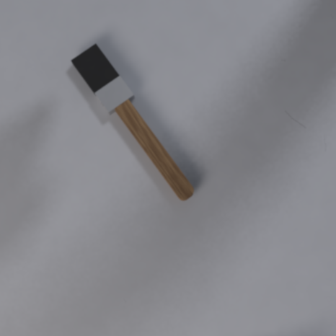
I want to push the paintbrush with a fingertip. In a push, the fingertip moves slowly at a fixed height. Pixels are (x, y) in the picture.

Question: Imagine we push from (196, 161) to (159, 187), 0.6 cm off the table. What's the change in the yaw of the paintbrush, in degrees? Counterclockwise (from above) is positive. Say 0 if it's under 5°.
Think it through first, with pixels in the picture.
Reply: In the picture, it goes mostly left.
The center of mass is at (128, 114).
The push's line passes below the center of mass.
Pushing left, below the center of mass, turns it clockwise.
Answer: -16
